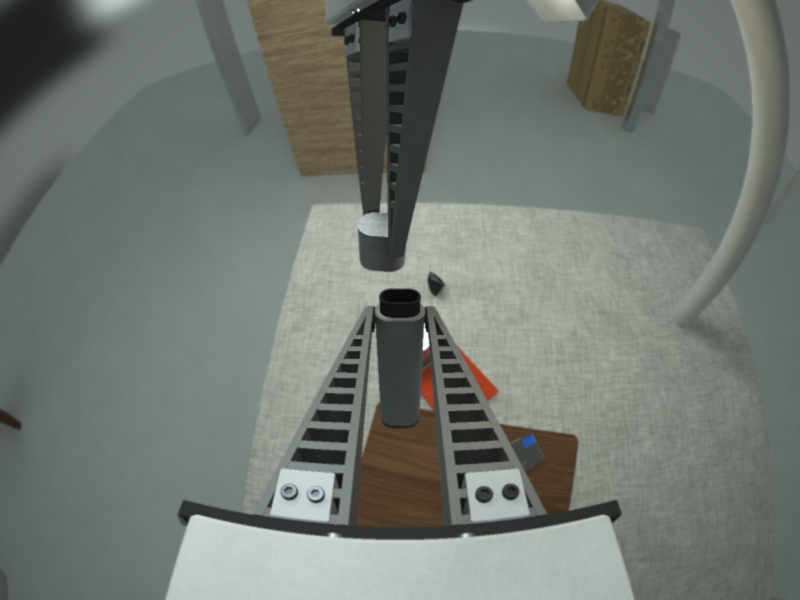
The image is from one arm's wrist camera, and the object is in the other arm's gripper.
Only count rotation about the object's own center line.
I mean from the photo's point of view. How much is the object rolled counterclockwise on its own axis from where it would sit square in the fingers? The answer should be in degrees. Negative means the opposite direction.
-31
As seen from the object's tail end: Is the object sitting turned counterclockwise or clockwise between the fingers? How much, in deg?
Clockwise, 31°
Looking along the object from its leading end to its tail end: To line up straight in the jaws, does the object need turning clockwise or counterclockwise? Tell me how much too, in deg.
Clockwise, 31°
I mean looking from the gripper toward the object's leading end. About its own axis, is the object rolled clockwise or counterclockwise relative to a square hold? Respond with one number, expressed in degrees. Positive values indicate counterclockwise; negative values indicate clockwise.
-31
